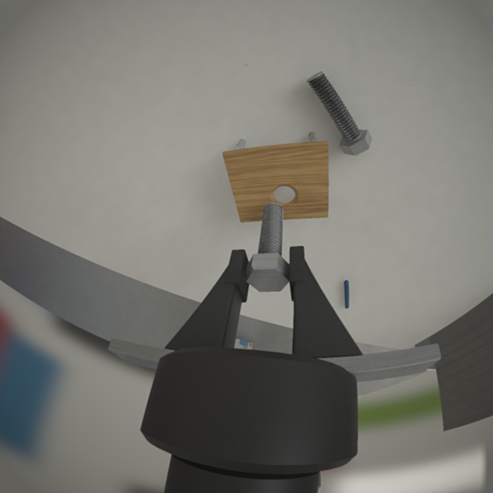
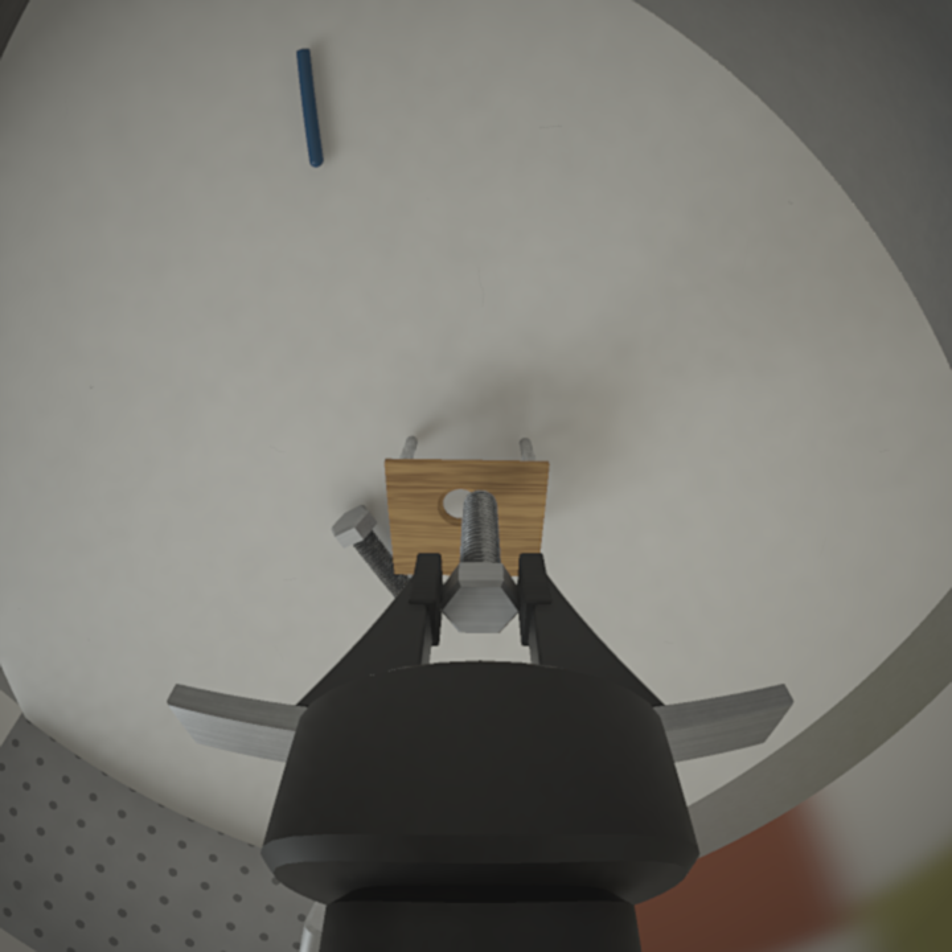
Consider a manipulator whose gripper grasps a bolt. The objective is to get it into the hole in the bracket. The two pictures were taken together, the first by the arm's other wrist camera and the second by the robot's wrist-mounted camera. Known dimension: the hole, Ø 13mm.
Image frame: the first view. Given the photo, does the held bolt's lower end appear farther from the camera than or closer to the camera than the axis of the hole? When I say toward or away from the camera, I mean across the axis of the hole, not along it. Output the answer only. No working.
farther

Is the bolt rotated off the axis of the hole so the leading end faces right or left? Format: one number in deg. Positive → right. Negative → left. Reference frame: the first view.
0

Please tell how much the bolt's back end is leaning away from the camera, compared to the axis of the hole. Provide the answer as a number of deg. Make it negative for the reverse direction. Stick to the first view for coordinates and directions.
0

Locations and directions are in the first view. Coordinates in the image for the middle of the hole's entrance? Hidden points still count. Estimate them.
(284, 196)

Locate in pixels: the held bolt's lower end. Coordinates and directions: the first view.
(273, 210)

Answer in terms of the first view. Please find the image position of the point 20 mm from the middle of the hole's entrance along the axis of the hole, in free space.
(284, 216)

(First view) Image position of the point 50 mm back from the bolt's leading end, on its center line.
(267, 276)

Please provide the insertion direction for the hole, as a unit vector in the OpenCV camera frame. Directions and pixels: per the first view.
[0.13, -0.70, 0.70]

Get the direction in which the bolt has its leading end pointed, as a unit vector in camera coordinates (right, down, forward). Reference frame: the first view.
[0.13, -0.70, 0.70]

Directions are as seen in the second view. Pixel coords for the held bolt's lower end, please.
(480, 504)

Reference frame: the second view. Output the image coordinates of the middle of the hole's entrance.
(460, 506)

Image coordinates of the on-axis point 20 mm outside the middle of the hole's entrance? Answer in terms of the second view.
(458, 538)

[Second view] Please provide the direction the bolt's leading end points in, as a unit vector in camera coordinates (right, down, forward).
[0.00, -0.46, 0.89]

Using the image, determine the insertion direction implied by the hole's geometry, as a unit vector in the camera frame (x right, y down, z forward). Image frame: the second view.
[0.00, -0.46, 0.89]

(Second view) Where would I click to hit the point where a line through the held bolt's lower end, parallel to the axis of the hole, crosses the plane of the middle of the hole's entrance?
(480, 495)

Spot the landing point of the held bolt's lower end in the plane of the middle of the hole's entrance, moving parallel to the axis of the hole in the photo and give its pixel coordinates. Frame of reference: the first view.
(273, 204)
